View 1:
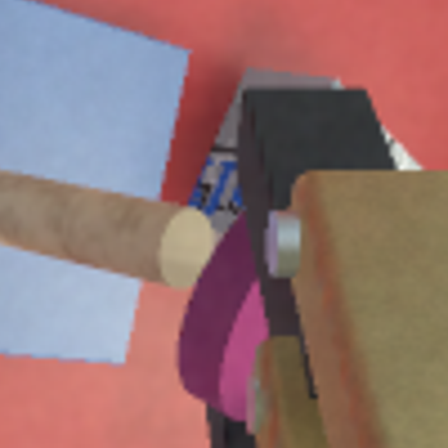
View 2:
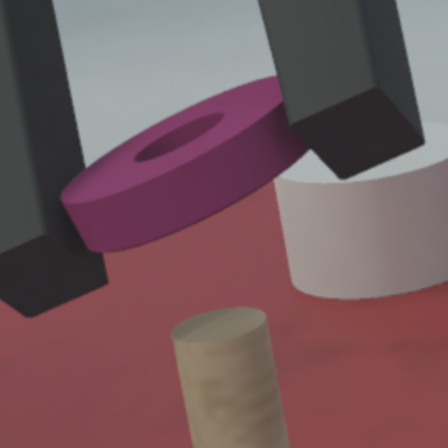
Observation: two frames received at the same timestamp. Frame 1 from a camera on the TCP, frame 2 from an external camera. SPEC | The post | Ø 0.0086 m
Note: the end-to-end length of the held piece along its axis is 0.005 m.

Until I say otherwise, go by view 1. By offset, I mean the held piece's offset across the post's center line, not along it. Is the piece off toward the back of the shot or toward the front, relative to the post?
Toward the front

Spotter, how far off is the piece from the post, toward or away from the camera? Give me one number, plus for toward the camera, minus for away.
+3.6 mm
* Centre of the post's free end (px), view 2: (219,324)
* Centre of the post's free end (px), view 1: (186,248)

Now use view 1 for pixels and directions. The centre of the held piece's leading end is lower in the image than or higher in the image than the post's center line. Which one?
Lower

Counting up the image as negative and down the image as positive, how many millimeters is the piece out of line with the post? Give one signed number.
+2.5 mm
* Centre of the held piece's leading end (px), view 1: (250,289)
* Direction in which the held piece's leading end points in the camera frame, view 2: [0.42, 0.87, 0.26]
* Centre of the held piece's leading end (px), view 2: (205,187)
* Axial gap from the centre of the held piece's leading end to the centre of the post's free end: 11.7 mm
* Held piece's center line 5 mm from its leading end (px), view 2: (180,139)
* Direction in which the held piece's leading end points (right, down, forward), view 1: [-0.73, -0.44, 0.52]
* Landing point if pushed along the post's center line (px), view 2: (228,307)
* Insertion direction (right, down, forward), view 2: [0.13, 0.96, 0.27]
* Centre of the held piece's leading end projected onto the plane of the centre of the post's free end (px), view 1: (159,267)

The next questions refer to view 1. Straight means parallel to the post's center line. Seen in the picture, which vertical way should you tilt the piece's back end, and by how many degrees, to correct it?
Up, 13°

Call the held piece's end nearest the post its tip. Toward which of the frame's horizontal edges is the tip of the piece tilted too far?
Toward the top edge
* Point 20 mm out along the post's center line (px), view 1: (348,285)

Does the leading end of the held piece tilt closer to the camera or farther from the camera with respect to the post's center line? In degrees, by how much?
Closer, 11°

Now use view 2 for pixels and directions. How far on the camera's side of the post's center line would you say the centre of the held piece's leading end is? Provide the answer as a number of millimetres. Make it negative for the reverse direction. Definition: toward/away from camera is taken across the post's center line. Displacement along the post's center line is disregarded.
-4.3

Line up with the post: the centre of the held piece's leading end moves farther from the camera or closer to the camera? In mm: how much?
Closer, 4.3 mm
